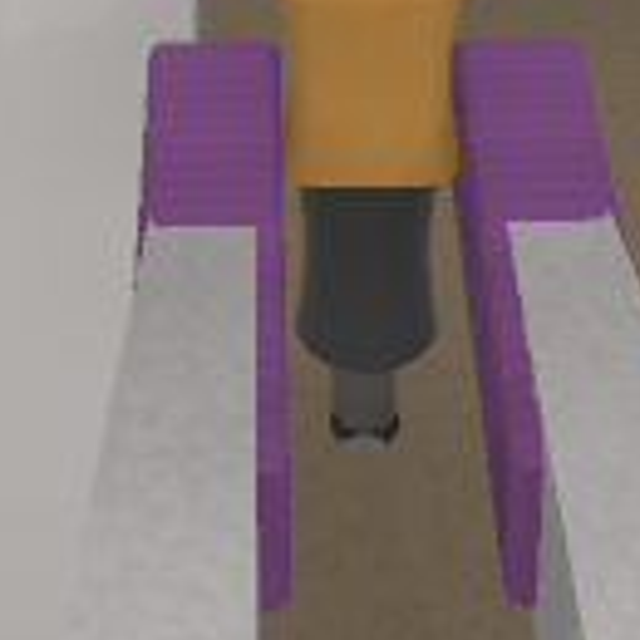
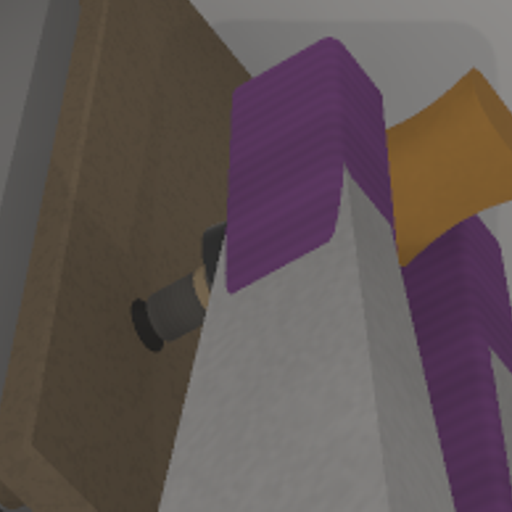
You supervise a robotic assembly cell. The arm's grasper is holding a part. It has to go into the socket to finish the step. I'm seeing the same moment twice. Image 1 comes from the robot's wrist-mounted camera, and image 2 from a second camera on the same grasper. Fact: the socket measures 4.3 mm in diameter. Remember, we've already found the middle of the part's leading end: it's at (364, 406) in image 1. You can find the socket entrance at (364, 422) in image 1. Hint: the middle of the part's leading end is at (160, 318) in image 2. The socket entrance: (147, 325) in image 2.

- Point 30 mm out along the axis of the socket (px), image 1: (369, 32)
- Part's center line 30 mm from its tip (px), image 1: (369, 14)
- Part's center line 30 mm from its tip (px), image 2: (473, 148)
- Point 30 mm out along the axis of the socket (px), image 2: (459, 156)
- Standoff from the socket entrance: 1 mm
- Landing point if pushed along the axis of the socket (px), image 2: (147, 325)
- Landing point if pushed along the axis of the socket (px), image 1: (364, 422)

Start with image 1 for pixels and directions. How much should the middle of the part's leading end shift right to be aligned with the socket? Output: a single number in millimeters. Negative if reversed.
0

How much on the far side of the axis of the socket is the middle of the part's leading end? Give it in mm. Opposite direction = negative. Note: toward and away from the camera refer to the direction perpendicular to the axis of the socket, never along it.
0

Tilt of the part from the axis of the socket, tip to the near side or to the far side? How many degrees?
0.0°

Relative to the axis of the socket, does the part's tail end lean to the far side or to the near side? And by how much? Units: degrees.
0.0°
